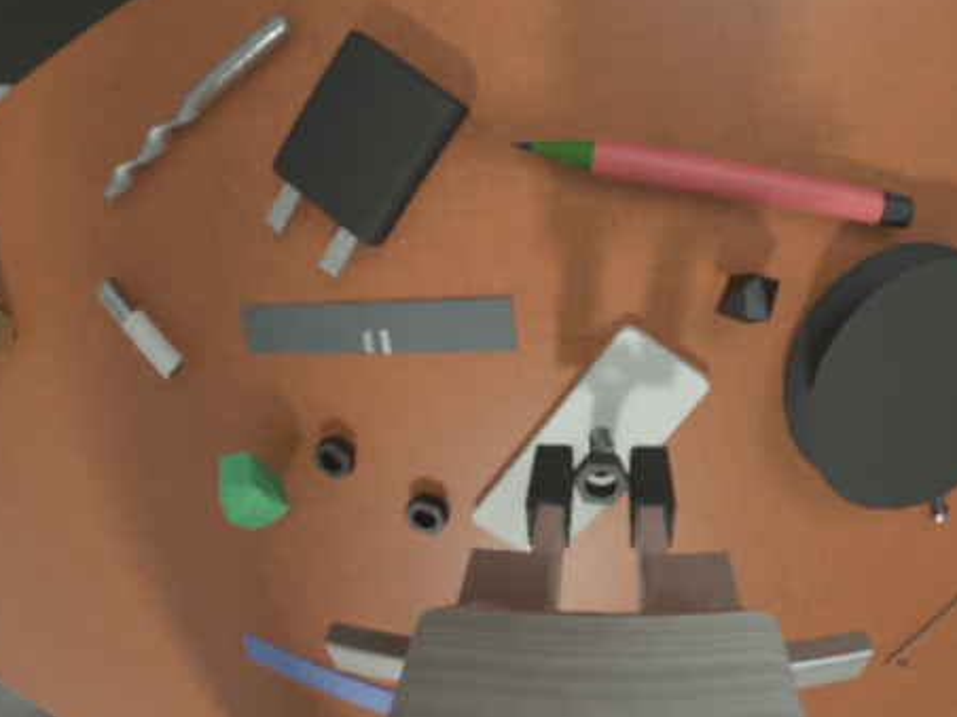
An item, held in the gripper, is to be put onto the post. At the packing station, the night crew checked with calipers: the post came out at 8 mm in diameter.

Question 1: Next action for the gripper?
It's lined up and straight, so push it straight on.
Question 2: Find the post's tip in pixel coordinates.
[601, 466]
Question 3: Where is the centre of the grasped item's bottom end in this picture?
[601, 471]
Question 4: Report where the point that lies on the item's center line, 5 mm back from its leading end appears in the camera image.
[601, 481]
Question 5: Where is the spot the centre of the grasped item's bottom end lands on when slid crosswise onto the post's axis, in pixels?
[601, 471]
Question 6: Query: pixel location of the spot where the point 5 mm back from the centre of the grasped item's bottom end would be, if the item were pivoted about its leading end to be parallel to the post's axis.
[601, 481]
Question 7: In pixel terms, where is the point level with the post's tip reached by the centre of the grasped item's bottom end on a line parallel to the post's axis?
[601, 467]
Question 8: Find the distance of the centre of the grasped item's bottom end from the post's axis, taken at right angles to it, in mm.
0
